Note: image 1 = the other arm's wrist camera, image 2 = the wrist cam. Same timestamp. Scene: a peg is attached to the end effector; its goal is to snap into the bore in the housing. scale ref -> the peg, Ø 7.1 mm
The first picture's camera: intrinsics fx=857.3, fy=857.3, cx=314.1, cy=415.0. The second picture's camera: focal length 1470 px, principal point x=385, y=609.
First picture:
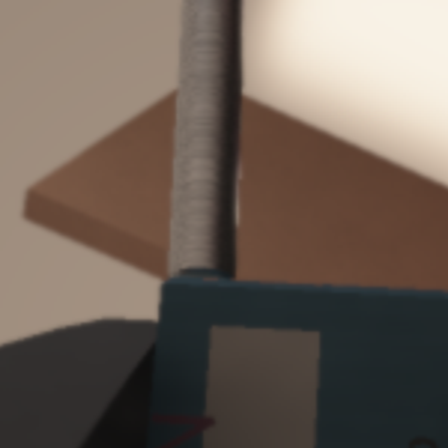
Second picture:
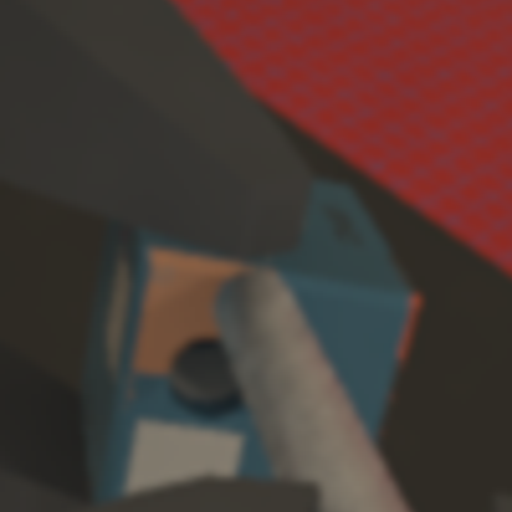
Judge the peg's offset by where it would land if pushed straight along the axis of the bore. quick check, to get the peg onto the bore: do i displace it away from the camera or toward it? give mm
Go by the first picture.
toward the camera, 2.4 mm

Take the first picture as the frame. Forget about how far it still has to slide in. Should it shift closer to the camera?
Yes

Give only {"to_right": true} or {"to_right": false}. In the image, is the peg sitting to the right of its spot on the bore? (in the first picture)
{"to_right": false}

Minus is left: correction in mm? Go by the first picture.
8.5 mm

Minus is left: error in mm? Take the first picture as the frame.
-8.5 mm

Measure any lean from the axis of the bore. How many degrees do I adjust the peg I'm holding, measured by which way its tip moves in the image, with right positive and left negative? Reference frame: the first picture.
-2°

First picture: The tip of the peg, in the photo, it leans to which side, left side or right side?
right

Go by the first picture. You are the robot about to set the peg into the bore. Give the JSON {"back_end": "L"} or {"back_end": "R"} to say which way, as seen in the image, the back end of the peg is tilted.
{"back_end": "L"}
